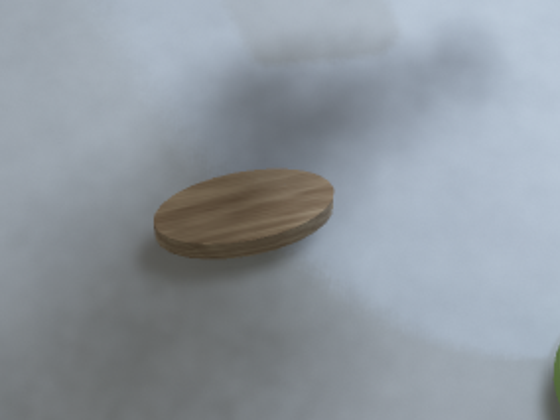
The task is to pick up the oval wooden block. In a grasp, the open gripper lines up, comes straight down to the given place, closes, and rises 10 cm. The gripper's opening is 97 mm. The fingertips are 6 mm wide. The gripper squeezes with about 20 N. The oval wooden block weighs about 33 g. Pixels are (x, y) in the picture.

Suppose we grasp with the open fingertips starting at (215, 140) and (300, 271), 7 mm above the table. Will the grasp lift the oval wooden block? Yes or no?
Yes
